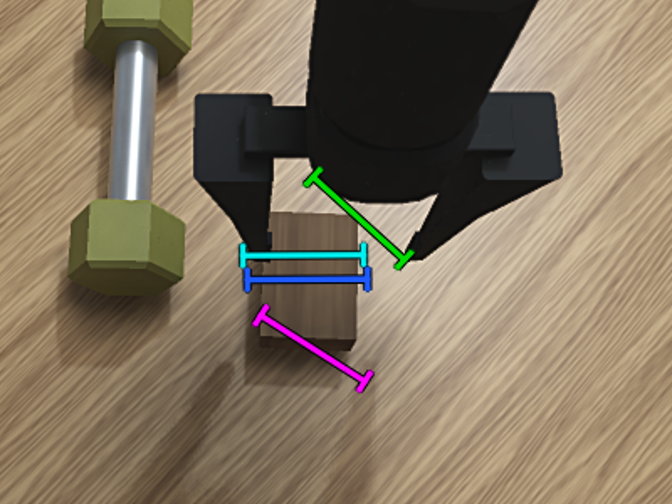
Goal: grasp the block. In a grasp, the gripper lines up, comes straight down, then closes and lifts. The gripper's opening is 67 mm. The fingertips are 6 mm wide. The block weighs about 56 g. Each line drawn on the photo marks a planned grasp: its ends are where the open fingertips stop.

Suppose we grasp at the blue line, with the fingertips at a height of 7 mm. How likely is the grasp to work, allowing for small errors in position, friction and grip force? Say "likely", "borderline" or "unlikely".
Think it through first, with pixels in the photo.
Open fingertips: [247, 279] and [367, 278]
Way in: clear.
The fingers overlap it by 19 mm from their tips.
Width at the pads: 50 mm
Once gripped, the pads press on it head-on.
Weight: about 56 g
Center of mass: [308, 281], 3 mm horizontally from the middle of where it's gripped
The pads can hold that.
Answer: likely
